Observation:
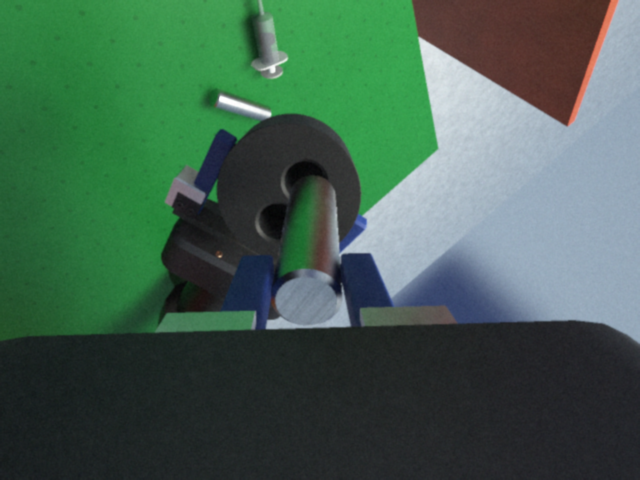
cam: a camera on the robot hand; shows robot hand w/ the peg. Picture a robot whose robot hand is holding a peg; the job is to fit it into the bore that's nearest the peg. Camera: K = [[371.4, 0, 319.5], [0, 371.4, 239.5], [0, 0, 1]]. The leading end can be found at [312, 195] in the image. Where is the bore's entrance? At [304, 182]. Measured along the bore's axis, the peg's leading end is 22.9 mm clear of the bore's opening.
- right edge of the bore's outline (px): [325, 183]
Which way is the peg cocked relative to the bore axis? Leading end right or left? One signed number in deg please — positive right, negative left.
1
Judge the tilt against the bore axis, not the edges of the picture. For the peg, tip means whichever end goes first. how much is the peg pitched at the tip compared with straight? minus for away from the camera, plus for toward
+5°
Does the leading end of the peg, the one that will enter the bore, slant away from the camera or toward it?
toward
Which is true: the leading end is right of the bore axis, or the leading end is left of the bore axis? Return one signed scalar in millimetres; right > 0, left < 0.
4.6
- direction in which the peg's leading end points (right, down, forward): [0.01, -0.51, 0.86]
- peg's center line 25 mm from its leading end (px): [311, 217]
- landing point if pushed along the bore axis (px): [312, 183]
